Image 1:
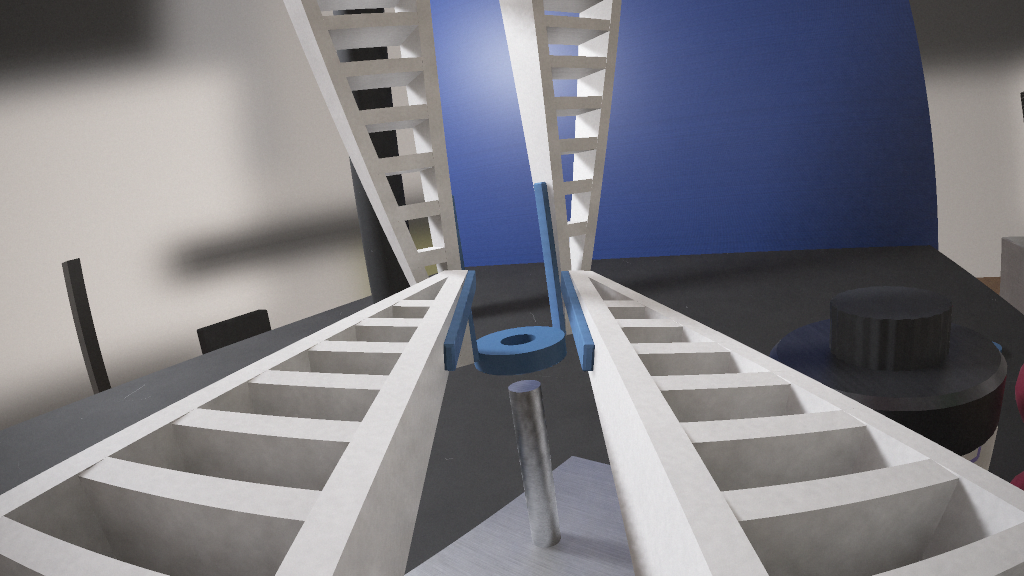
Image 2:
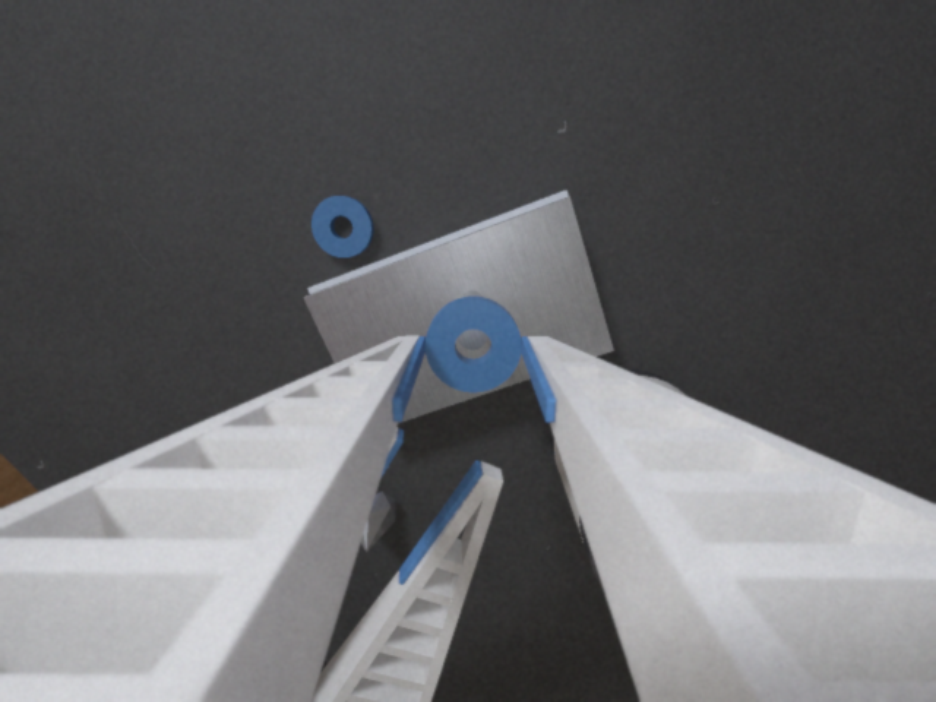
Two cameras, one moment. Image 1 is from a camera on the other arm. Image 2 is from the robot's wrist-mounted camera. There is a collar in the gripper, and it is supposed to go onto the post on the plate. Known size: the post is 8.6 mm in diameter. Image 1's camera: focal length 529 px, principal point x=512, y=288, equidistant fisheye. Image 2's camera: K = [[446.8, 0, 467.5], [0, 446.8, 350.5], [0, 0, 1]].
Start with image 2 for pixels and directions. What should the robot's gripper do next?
It's lined up and straight, so slide it straight on.
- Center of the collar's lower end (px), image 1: x=520, y=359
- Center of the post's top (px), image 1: x=524, y=385
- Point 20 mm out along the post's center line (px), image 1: x=513, y=312
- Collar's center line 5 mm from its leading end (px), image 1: x=518, y=340
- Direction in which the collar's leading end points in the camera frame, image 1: [0.14, 0.97, 0.18]
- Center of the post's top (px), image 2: x=472, y=335
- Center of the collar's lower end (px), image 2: x=473, y=341
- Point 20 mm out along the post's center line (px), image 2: x=472, y=357
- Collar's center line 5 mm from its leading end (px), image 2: x=473, y=347
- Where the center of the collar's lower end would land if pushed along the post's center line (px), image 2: x=473, y=334
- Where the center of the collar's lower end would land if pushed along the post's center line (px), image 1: x=524, y=385
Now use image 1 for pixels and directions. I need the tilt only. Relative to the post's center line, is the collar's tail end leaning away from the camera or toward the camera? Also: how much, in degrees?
0°
